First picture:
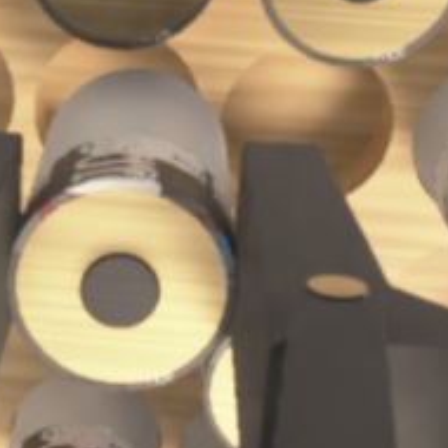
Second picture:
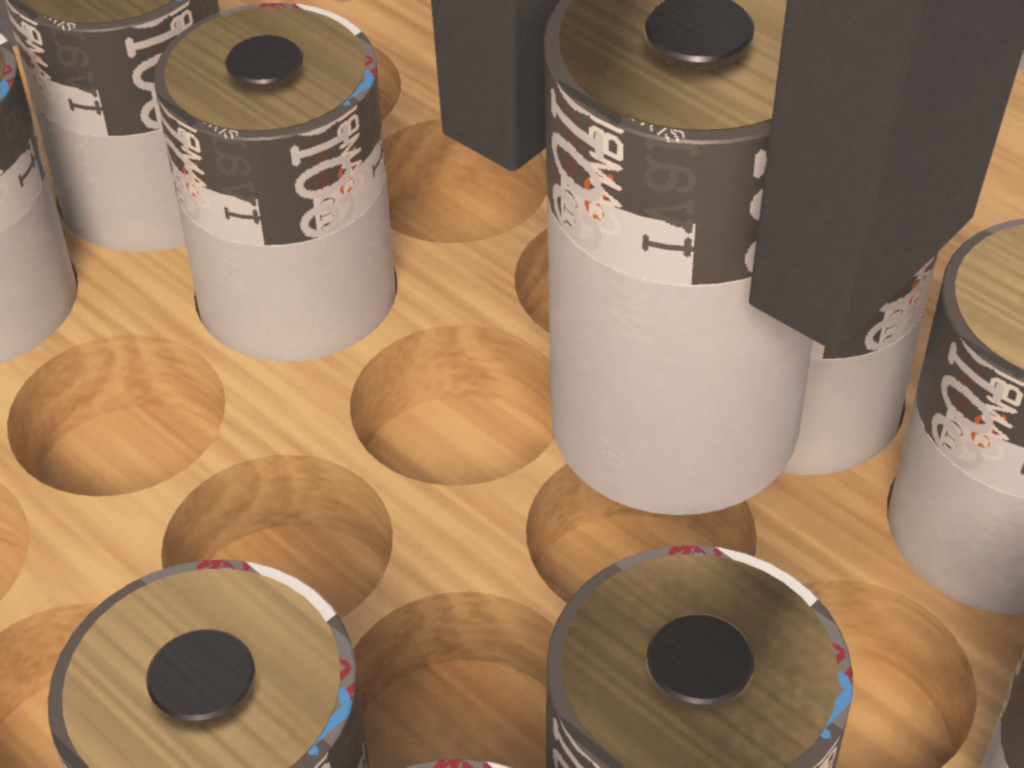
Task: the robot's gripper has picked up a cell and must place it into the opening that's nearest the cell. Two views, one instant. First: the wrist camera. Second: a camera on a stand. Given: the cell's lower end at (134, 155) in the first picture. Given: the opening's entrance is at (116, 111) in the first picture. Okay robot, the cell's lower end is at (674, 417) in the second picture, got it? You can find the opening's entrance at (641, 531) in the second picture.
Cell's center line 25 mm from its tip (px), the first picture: (128, 213)
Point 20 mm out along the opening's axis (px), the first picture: (109, 143)
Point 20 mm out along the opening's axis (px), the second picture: (649, 417)
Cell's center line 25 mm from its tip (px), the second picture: (685, 248)
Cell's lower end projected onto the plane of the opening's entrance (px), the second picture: (662, 552)
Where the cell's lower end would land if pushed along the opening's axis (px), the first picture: (139, 117)

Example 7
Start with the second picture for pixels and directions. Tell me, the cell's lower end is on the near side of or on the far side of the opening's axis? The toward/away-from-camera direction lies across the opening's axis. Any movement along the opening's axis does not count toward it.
Near side

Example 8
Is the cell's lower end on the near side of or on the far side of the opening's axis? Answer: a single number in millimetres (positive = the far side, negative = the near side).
-3

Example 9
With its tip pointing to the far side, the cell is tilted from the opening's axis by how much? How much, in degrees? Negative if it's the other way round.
2

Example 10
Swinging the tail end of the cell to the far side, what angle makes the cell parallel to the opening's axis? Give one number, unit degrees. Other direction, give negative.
2

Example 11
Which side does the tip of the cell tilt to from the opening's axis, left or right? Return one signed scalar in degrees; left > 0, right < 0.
-1

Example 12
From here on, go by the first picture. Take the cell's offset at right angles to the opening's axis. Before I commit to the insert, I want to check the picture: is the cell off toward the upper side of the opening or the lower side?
It's off toward the lower side in the picture.

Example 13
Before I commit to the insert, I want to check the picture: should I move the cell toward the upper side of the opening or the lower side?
Move it toward the upper side in the picture.
